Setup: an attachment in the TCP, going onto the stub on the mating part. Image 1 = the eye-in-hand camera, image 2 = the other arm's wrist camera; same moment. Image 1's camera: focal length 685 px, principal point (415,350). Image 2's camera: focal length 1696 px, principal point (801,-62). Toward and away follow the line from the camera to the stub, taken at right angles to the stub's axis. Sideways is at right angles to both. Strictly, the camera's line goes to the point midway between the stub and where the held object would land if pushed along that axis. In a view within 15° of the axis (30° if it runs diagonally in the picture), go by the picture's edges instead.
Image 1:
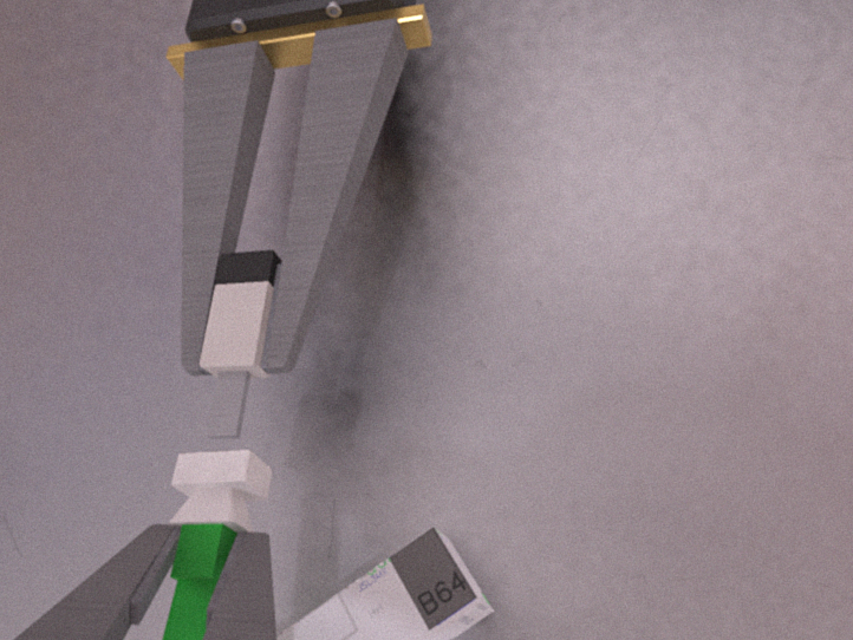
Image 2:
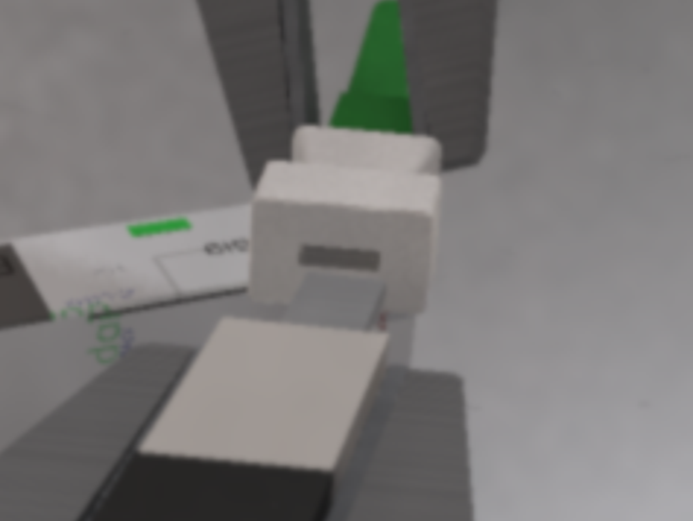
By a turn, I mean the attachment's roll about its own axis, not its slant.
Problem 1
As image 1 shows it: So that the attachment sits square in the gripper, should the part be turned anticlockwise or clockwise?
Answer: clockwise

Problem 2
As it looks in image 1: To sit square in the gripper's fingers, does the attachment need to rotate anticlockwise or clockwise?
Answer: clockwise
